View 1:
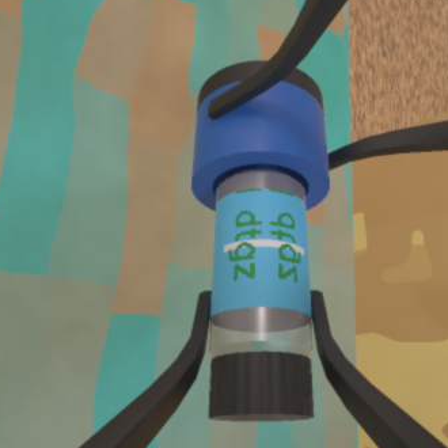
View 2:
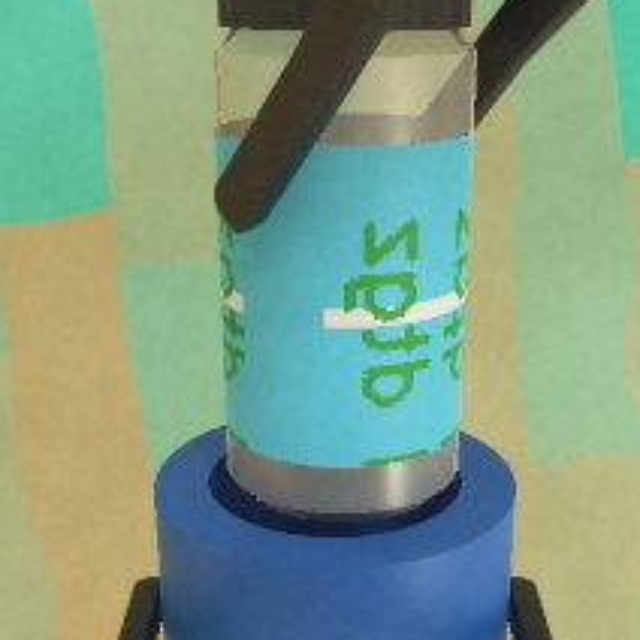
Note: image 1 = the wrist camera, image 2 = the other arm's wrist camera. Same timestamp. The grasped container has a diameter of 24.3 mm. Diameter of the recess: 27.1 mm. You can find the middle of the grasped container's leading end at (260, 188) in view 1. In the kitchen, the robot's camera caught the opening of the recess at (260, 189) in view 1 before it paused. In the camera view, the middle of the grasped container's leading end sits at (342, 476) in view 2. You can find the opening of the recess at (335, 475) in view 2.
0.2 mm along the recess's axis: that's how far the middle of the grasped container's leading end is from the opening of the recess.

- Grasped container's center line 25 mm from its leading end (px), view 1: (260, 274)
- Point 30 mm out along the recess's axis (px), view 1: (261, 294)
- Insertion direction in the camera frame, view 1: [-0.01, -0.87, 0.48]
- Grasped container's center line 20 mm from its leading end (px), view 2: (343, 296)
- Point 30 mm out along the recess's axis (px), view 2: (335, 197)
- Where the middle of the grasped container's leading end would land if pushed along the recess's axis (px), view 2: (342, 478)
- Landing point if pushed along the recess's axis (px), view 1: (260, 187)
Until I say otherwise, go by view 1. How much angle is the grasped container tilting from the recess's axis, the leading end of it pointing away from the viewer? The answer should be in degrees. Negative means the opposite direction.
0
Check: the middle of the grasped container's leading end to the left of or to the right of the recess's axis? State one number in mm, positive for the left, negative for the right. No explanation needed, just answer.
0.0
